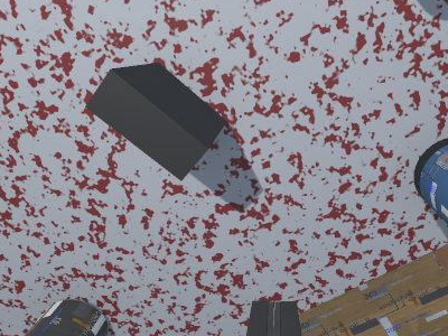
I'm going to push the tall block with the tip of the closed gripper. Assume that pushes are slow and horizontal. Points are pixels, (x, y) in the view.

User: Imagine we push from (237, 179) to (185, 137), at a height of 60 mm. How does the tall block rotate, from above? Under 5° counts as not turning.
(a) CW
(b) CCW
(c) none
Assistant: c
